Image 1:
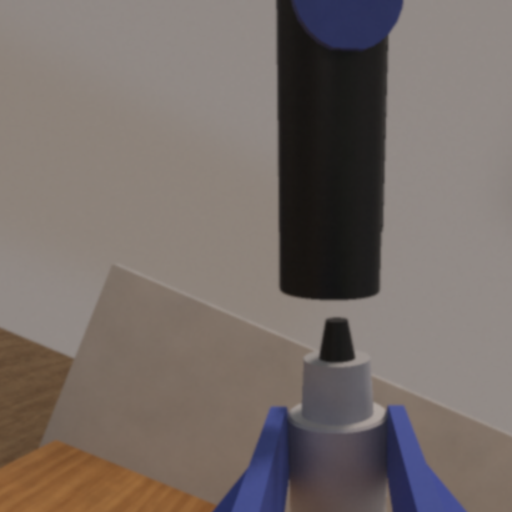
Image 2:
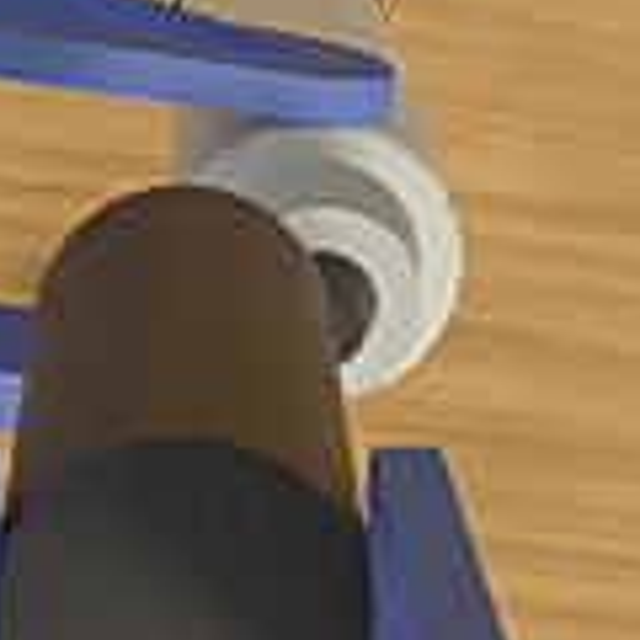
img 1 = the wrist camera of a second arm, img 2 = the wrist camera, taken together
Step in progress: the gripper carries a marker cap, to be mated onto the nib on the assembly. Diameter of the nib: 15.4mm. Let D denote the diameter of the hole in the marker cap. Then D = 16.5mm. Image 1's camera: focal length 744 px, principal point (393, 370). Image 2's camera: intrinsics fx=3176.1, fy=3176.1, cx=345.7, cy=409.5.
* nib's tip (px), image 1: (336, 319)
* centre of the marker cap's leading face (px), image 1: (329, 290)
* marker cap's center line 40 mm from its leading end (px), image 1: (331, 64)
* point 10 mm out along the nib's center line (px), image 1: (336, 271)
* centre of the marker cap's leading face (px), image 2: (182, 326)
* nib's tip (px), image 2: (328, 336)
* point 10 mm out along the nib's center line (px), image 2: (335, 377)
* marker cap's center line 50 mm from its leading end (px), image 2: (182, 612)
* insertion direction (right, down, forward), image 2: [-0.05, -0.29, 0.96]
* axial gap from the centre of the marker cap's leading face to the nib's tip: 8 mm
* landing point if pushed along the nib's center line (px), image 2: (182, 295)
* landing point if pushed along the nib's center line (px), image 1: (330, 331)

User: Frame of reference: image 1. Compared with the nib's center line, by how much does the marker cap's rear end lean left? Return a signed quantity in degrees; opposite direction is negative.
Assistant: -1

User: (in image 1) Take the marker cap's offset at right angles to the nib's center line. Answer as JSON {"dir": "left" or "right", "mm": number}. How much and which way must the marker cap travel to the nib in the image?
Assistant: {"dir": "right", "mm": 1}

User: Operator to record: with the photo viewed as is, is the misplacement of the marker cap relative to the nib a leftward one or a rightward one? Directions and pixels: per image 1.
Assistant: Leftward

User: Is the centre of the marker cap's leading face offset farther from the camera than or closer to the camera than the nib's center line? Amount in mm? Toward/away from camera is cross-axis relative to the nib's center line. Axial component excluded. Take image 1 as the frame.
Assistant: closer, 10 mm

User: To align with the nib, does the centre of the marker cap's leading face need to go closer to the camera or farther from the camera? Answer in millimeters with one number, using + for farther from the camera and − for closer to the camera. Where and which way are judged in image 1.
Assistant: +10
